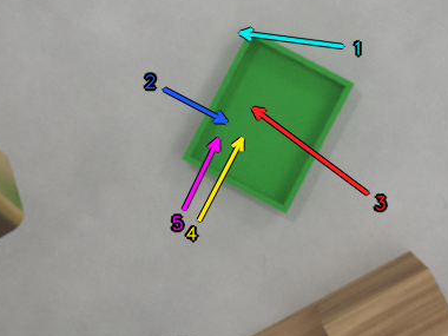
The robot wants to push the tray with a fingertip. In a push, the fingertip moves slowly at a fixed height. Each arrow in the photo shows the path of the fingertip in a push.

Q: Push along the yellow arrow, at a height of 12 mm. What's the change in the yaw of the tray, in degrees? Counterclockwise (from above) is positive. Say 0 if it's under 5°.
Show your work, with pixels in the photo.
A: The push goes from [199, 219] to [241, 139].
In the photo, it goes mostly up.
The center of mass is at [268, 121].
The push's line passes left of the center of mass.
Pushing up, left of the center of mass, turns it clockwise.
Answer: -8
